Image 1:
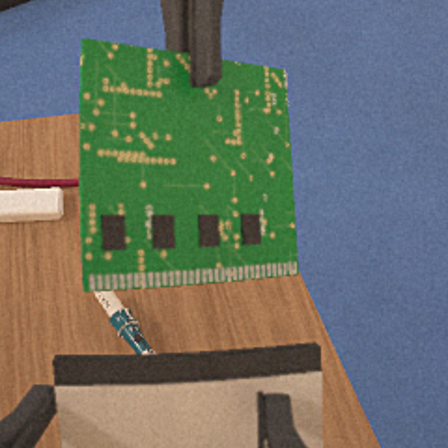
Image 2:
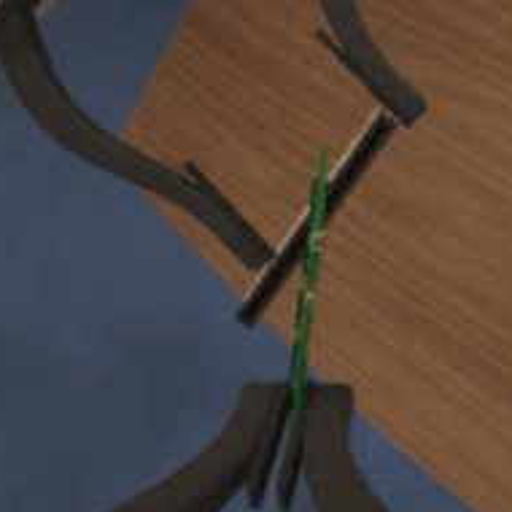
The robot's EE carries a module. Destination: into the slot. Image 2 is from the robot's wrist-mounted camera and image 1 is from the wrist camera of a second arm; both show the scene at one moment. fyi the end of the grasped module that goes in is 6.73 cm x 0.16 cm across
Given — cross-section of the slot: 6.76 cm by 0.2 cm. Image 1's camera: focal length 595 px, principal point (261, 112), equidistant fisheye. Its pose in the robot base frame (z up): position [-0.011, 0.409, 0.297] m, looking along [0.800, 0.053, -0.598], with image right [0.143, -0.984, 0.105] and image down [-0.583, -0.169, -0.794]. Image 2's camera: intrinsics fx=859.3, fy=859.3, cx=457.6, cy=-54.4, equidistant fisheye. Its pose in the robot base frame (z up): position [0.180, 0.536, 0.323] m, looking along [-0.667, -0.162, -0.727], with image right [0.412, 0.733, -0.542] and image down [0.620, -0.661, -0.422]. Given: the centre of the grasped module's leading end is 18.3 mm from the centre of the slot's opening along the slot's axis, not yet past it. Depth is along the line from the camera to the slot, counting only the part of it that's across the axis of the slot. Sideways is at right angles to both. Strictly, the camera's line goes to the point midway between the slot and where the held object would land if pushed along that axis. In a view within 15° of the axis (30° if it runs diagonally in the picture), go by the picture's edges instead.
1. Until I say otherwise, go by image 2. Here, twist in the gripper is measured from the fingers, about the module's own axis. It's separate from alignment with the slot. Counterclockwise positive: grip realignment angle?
+10.5°
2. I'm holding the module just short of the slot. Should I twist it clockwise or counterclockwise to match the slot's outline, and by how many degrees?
Clockwise, 26.3 degrees.
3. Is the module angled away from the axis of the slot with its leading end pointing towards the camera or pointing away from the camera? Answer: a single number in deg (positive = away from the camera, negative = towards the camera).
-1.1
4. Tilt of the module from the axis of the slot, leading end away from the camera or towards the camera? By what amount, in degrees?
towards, 1.1°
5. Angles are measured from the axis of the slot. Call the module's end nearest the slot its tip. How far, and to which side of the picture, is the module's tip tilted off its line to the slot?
6.1° to the left
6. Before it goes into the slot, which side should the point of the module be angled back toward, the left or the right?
It should be angled back toward the right.
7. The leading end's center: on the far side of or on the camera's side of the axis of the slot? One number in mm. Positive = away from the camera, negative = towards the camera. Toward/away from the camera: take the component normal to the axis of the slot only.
6.0
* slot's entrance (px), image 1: (187, 354)
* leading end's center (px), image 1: (201, 284)
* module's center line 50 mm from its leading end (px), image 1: (194, 103)
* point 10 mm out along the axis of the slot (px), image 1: (185, 319)
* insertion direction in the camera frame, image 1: [0.03, 0.99, -0.11]
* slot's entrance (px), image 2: (311, 227)
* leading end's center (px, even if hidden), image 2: (308, 276)
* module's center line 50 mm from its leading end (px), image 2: (299, 378)
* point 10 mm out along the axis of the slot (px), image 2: (306, 239)
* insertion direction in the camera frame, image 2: [-0.03, 0.03, 1.00]
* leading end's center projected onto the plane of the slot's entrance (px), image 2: (317, 253)
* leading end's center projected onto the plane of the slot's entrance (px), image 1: (204, 348)
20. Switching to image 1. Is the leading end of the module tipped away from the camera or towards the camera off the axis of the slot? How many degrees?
towards, 6.1°
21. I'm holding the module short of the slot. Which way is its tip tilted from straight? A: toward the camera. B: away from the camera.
A
